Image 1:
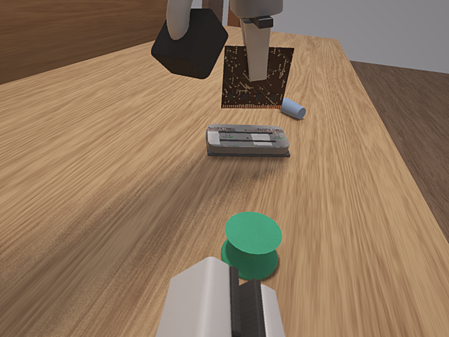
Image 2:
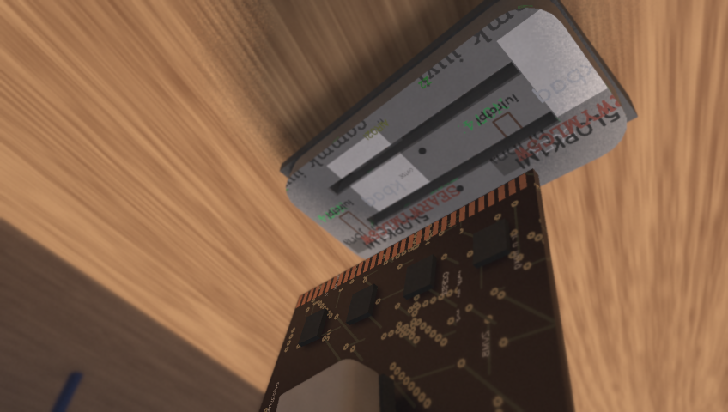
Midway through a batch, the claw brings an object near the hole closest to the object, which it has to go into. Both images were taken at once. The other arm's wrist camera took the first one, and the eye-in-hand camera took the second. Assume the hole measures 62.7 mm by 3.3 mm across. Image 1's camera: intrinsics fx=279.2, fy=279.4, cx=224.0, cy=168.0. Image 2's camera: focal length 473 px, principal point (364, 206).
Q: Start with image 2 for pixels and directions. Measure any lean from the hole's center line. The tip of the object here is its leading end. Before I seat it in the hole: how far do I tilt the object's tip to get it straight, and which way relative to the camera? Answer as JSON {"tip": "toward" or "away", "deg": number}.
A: {"tip": "toward", "deg": 2}

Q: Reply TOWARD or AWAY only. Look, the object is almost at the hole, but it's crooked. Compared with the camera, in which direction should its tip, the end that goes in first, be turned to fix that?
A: TOWARD

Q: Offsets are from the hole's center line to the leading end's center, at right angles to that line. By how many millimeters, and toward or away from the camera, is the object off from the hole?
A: 2.3 mm toward the camera.

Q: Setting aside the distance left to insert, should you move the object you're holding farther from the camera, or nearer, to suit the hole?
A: Farther

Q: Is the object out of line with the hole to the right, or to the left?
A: right

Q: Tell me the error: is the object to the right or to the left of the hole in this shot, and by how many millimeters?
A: To the right, 1.7 millimeters

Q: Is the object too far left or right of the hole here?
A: right
